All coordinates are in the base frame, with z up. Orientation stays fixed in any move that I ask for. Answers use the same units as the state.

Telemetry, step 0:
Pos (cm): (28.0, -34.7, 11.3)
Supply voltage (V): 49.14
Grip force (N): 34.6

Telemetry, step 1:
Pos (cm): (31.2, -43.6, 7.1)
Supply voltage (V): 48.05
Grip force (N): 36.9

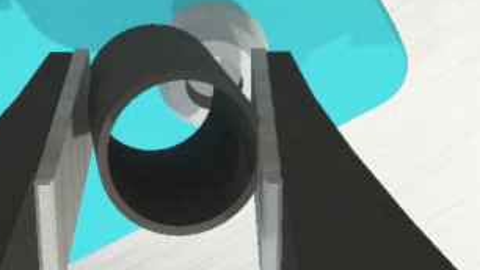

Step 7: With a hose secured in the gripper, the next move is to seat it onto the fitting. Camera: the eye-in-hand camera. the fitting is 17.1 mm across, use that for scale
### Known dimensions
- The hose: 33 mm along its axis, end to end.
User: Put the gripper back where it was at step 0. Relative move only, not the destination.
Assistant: (-3.2, 8.9, 4.2)
